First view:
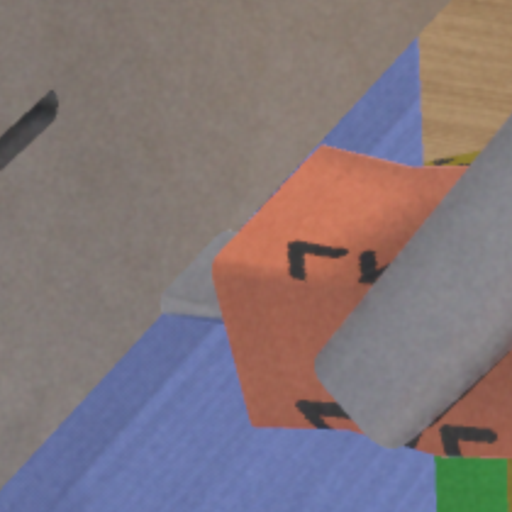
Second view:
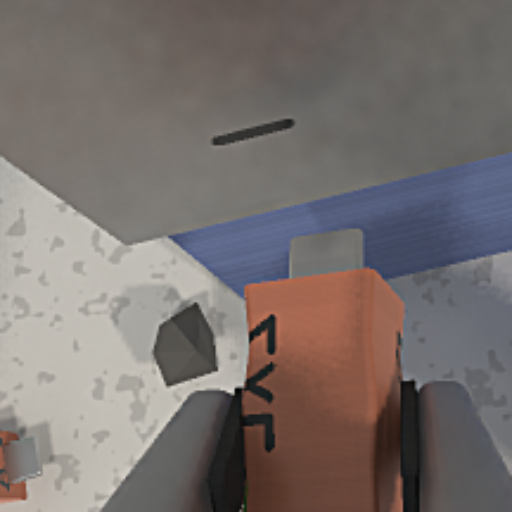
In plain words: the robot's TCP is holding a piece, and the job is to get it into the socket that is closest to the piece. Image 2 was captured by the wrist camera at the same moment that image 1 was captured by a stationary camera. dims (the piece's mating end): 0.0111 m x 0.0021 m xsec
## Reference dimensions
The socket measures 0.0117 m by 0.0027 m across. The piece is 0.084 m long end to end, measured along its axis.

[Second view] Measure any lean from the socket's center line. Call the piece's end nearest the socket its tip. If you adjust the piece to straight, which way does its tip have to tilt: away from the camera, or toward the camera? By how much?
Toward the camera, 3.7 degrees

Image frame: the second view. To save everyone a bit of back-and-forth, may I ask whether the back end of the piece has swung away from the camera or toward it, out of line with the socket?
Toward

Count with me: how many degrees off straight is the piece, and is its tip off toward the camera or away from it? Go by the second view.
3.7 degrees, away from the camera.

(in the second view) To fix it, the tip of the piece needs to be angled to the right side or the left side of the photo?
It needs to be angled to the left side.

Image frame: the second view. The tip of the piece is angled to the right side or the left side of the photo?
It is angled to the right side.

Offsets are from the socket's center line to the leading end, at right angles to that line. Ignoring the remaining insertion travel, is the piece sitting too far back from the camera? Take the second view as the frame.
Yes.

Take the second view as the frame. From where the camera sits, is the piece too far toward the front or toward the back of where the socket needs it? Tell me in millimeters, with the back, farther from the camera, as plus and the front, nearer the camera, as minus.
+12 mm

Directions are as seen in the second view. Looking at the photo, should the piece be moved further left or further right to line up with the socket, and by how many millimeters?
Further left, 7 mm

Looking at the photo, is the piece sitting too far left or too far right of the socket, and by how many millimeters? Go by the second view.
Too far right, 7 mm

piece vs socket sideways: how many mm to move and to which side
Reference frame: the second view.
7 mm, left

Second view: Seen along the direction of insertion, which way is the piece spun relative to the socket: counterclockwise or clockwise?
It's spun counterclockwise.

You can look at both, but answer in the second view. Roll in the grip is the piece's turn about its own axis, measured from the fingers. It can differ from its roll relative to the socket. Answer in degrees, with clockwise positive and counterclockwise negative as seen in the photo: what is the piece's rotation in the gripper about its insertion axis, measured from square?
-14.3°

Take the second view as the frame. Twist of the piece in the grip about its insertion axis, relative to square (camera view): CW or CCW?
CCW
